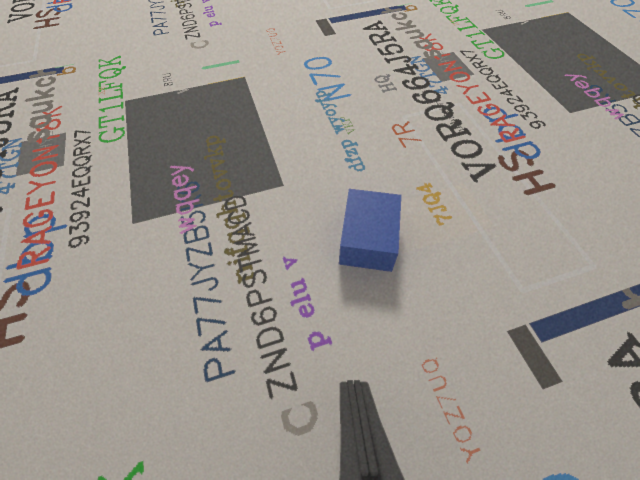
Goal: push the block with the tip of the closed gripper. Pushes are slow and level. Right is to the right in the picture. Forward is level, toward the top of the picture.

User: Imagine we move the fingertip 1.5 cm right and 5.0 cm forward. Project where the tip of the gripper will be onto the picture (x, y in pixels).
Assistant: (385, 255)

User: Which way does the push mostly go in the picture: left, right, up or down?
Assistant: up

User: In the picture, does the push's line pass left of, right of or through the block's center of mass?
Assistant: Right of it

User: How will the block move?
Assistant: It slides, and turns counterclockwise by about 10° (seen from above).
